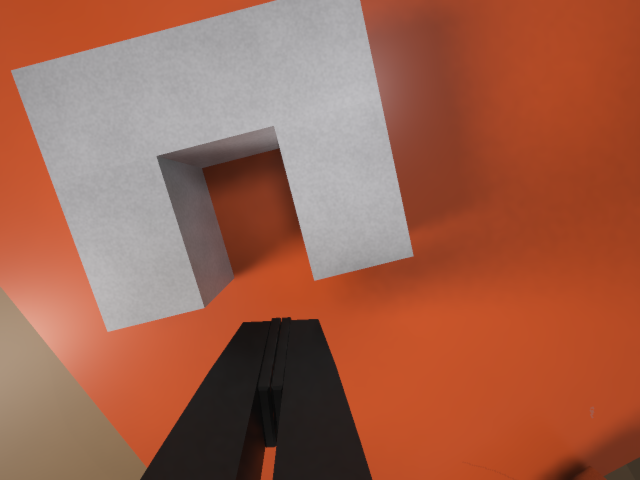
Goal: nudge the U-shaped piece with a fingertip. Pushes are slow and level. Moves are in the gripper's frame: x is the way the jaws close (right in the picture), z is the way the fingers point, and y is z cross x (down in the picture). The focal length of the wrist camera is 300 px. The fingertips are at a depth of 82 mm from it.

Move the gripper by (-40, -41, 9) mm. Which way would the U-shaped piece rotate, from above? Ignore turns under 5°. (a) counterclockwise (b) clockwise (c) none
b

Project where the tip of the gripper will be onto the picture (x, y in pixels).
(117, 193)

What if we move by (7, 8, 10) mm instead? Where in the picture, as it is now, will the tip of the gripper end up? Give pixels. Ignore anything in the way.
(309, 341)
